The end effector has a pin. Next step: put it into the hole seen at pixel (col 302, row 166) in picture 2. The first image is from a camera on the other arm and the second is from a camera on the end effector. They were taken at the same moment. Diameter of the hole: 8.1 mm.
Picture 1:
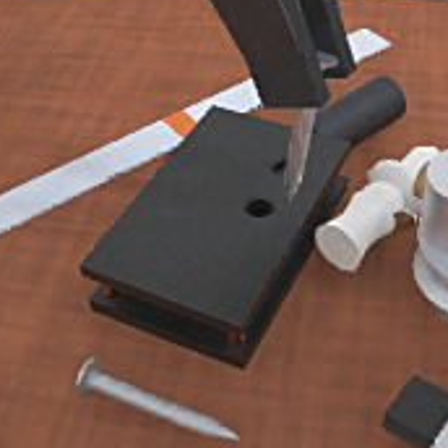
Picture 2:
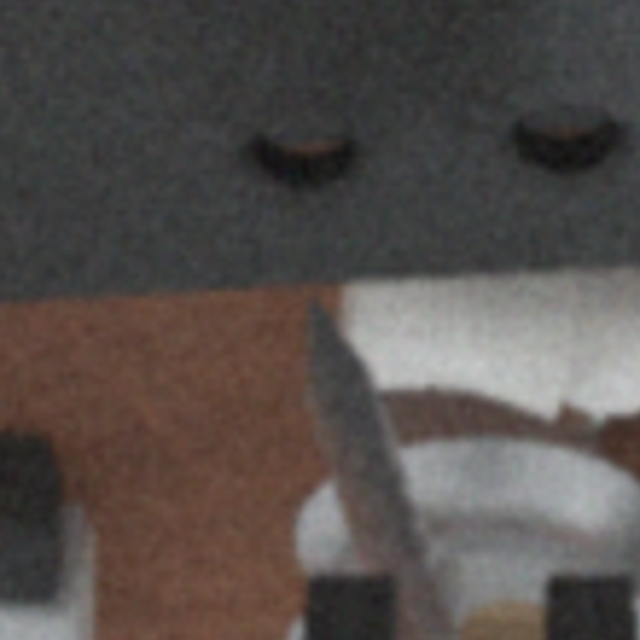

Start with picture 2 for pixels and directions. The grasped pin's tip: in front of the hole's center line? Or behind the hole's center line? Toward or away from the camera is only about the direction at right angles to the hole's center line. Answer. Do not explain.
behind
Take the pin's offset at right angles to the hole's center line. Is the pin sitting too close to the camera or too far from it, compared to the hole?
Too far
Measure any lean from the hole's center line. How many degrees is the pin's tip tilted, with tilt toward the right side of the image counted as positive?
-17.0°
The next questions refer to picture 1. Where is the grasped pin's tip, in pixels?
[288, 202]
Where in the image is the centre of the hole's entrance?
[259, 205]
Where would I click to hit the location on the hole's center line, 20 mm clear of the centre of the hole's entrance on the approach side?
[257, 155]
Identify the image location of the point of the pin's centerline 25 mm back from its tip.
[302, 127]
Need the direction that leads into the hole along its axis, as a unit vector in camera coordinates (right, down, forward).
[-0.01, 0.78, 0.62]
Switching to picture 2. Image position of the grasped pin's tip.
[312, 301]
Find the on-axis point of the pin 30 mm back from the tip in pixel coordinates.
[414, 621]
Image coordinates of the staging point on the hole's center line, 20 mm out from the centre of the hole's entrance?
[289, 375]
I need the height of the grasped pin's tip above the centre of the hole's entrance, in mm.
5.5 mm
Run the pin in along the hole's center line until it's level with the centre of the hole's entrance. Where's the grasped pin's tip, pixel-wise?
[315, 248]
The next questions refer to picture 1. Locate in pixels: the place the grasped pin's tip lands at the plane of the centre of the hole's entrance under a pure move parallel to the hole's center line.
[288, 215]
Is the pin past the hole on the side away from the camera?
No
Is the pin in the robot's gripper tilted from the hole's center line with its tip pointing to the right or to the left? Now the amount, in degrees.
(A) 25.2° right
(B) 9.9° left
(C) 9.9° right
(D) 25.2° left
B
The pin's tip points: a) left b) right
a
